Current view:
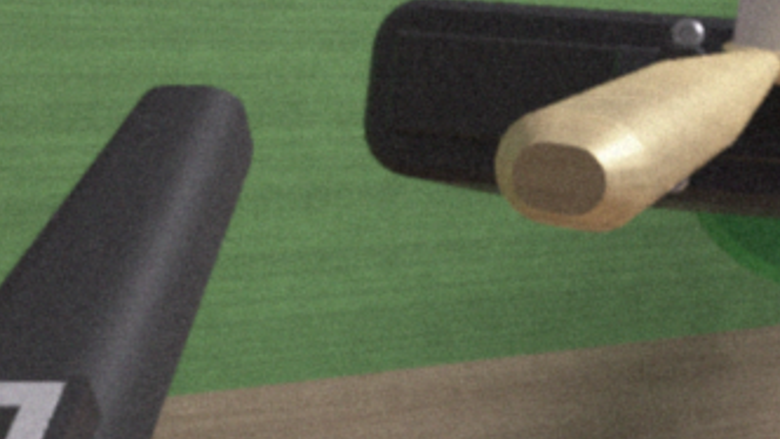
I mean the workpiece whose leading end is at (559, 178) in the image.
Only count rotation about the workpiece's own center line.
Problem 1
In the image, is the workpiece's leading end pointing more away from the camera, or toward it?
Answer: Toward
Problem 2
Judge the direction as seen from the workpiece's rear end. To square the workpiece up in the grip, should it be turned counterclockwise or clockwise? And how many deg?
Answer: Clockwise, 4.6°
